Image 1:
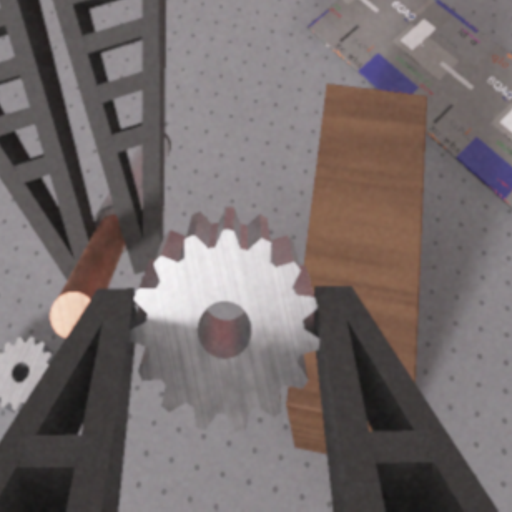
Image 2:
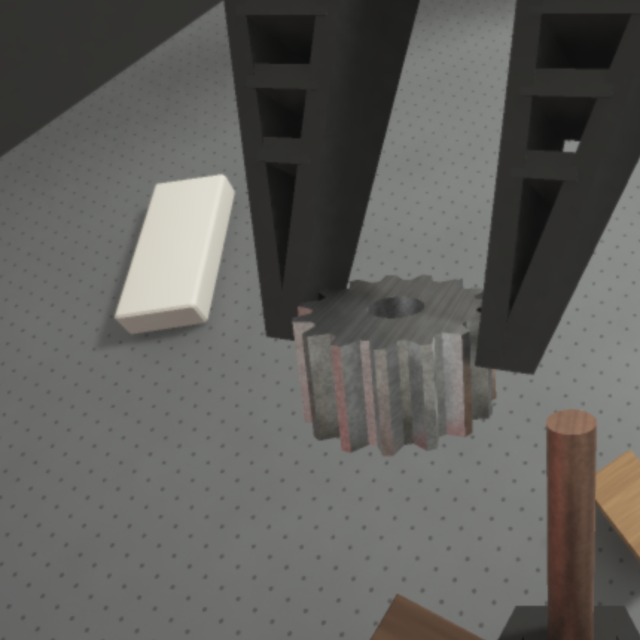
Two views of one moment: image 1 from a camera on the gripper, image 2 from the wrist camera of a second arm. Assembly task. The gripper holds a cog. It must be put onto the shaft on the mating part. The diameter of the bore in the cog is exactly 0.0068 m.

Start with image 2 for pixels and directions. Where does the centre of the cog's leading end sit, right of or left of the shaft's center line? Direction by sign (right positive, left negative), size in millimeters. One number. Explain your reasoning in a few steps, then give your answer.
Leading end at (402, 403), shaft at (571, 421)
Gap along the axis ≈ 0.5 mm
Pushed straight on, it lands at (403, 406)
Its miss has a component of 167.9 px left
Scale that way ≈ 8.12 px/mm
Offset = 167.9 / 8.12 = 20.7 mm
So: -20.7

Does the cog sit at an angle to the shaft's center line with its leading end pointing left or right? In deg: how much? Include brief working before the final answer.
Leading end at (402, 403)
10 mm back along its center line: (397, 330)
If it were straight, that would be at (397, 329)
The difference has a component of 1.0 px right
At about 8.41 px/mm, that's 1.0 / 8.41 = 0.1 mm
Its tail end leans asin(0.1 / 10) = 1° that way, so its leading end points left
So: 1 degree left

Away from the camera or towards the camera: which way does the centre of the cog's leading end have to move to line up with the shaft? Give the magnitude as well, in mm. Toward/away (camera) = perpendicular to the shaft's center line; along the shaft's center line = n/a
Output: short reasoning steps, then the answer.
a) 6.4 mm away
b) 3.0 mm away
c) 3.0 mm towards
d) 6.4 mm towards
Image 2: leading end at (402, 403), shaft at (571, 421)
Image 1: leading end at (226, 294), shaft at (72, 315)
Let g be the gap along the axis, d the offset away from image 2's camera, and s the offset to the right in image 2
s ≈ -20.7 mm
In image 2 it looks 2.2 mm out along the axis: 0.87 g + 0.49 d + 0.07 s = 2.2
In image 1 it looks 18.0 mm across the axis (right is positive): 0.77 d - 0.63 s = 18.0
Solving: g = 0.6 mm, d = 6.4 mm
So: d
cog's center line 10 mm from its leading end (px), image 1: (225, 320)
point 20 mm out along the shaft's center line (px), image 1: (40, 382)
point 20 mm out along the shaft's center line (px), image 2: (572, 264)
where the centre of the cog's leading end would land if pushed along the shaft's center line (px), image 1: (226, 293)
